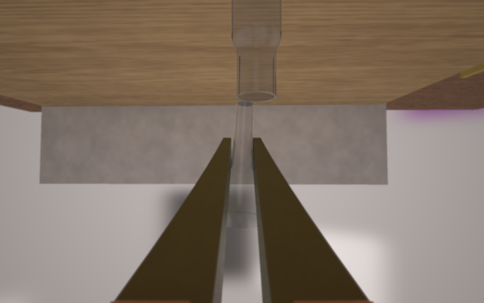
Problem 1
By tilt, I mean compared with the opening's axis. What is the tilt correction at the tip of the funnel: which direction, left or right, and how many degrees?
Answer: Left, 3°
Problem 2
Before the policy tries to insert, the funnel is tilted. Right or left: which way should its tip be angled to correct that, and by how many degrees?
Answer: Left, 3 degrees
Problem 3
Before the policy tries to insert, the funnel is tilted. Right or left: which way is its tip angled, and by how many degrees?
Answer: Right, 3 degrees
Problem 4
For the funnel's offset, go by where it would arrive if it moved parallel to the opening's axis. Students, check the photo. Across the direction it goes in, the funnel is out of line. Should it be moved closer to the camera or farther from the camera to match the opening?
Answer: Farther
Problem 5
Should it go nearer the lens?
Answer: No
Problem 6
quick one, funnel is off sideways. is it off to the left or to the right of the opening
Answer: to the left
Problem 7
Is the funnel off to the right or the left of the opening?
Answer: It's off to the left.
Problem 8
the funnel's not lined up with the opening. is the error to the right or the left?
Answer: to the left
